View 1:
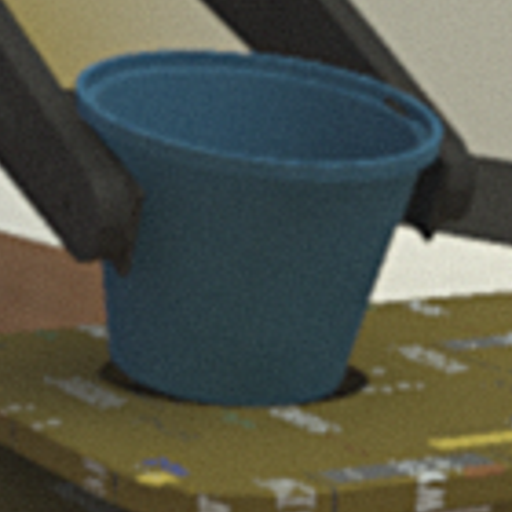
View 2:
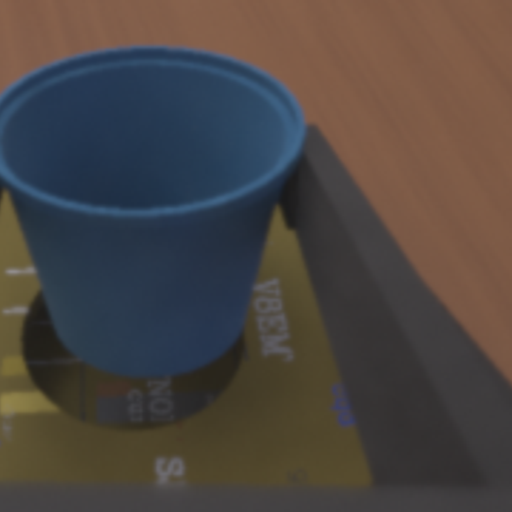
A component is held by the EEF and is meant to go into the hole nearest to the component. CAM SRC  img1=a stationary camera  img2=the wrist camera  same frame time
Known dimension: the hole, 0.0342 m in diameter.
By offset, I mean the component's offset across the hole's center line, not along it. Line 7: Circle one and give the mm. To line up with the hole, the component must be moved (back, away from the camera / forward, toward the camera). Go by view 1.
Back, away from the camera, 3.3 mm

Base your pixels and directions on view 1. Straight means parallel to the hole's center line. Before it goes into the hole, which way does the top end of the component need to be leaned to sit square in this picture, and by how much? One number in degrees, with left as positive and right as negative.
5°

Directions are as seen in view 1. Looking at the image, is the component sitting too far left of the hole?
Yes

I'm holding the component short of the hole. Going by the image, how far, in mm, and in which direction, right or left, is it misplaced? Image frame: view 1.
1.2 mm, left

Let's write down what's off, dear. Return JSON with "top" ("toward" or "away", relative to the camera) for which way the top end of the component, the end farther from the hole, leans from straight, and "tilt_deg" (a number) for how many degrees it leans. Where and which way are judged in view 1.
{"top": "toward", "tilt_deg": 9}
